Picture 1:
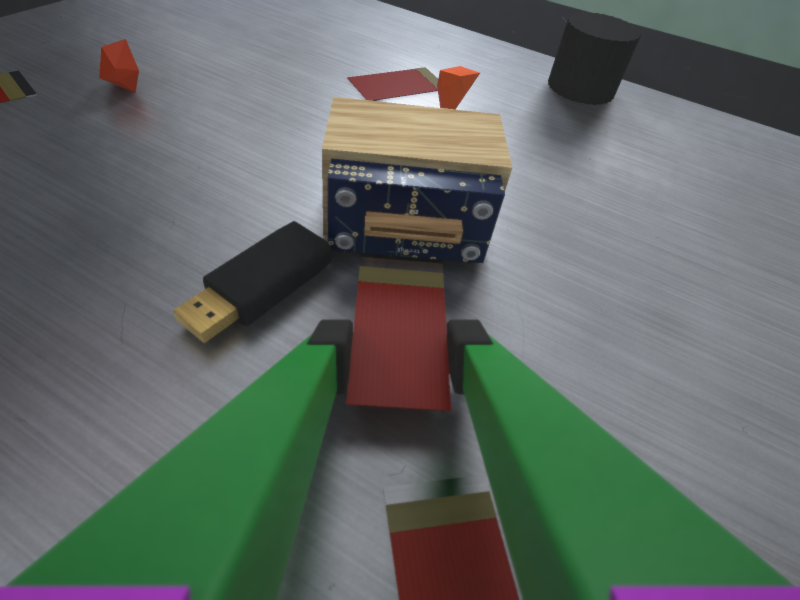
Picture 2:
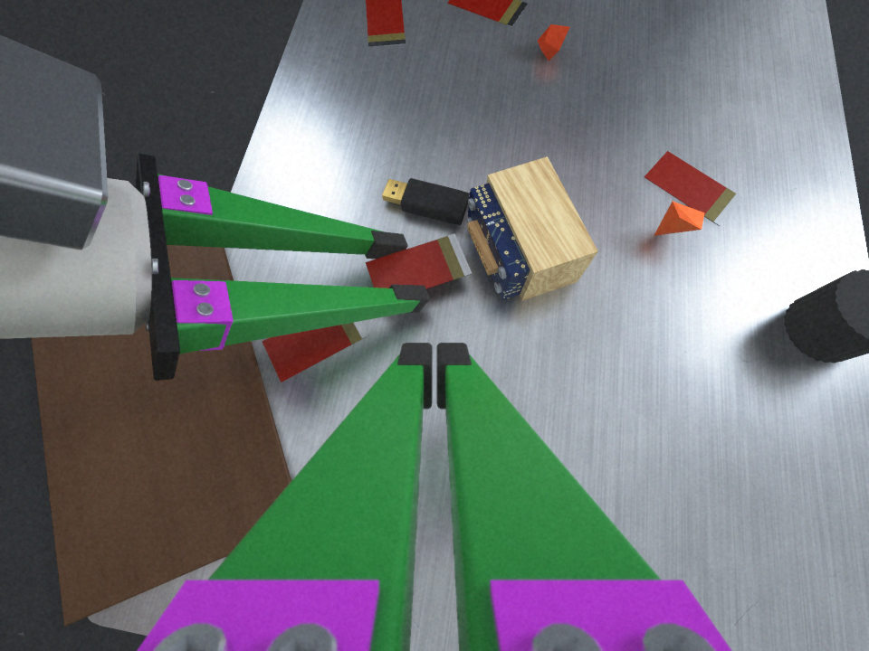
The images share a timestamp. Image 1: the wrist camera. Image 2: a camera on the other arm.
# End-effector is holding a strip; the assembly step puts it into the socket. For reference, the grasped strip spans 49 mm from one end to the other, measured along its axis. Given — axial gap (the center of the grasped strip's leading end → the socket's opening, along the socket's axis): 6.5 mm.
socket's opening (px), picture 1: [413, 233]

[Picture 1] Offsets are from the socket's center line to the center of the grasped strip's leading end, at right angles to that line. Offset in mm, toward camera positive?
-5.4 mm

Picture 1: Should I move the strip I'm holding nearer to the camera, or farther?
I should move it nearer.

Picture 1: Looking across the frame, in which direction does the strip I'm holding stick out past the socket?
To the left.

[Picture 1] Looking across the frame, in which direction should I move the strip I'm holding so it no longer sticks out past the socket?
To the right.
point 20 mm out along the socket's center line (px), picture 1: [413, 281]
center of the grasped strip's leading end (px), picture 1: [401, 260]
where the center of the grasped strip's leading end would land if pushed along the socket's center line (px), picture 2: [474, 249]

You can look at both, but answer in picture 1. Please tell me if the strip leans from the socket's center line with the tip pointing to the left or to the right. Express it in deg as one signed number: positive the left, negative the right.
0

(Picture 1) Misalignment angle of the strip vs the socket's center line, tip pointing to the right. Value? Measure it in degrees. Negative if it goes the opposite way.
0
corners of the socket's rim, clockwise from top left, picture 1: [370, 227], [456, 234], [455, 238], [370, 231]
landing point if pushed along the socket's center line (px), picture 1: [402, 246]
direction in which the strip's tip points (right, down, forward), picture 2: [0.94, -0.32, 0.09]
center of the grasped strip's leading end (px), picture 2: [463, 253]
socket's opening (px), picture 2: [477, 248]
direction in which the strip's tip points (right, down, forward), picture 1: [0.02, -0.75, 0.66]

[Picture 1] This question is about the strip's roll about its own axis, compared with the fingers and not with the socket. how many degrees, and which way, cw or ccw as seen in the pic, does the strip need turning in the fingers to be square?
6° ccw

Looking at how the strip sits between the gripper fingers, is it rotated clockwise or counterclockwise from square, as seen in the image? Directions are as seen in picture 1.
Clockwise
